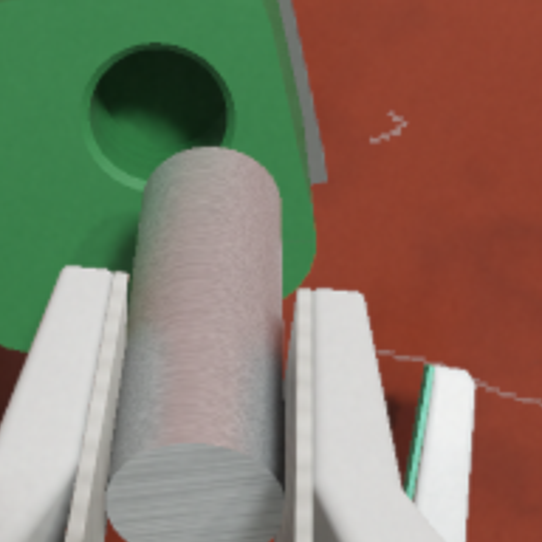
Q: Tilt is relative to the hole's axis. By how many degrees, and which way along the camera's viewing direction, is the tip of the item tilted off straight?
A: 12° toward the camera
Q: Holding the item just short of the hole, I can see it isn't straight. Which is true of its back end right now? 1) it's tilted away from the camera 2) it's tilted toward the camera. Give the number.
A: 1
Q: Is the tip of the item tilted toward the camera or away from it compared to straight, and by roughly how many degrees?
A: Toward the camera, 12°
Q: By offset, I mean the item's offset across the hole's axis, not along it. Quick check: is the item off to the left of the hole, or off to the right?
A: It's off to the right.
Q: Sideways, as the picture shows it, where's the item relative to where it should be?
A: Too far right
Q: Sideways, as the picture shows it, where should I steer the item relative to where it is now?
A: Further left
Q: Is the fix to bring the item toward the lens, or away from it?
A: Toward the lens, 4.2 mm.
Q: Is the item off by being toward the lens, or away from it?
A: Away from the lens, 4.2 mm.
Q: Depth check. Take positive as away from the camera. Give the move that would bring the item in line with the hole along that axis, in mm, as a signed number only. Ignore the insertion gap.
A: -4.2
